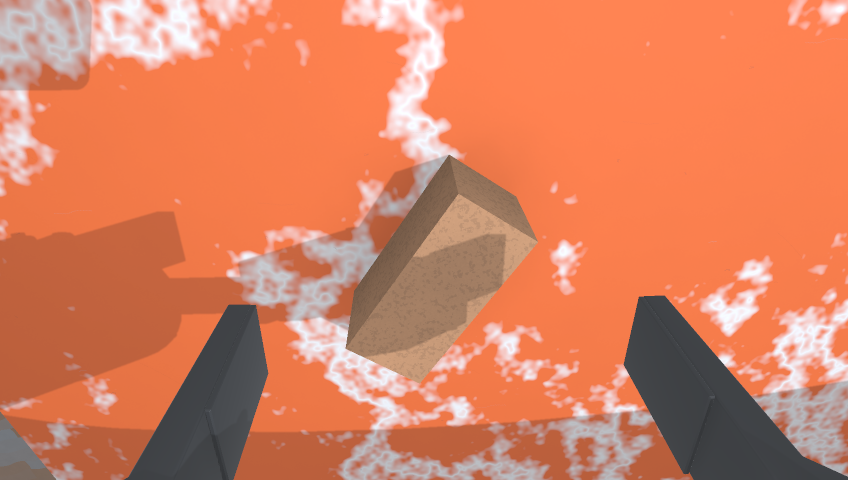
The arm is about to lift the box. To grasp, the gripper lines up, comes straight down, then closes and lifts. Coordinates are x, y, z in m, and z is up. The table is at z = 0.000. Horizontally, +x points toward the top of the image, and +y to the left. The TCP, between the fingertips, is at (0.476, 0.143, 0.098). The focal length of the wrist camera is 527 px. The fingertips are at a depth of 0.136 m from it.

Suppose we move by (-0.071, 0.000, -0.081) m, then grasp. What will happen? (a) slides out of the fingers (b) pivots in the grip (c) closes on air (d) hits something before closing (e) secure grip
a

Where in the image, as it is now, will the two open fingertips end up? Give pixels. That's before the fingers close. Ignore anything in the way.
(326, 352) and (534, 347)
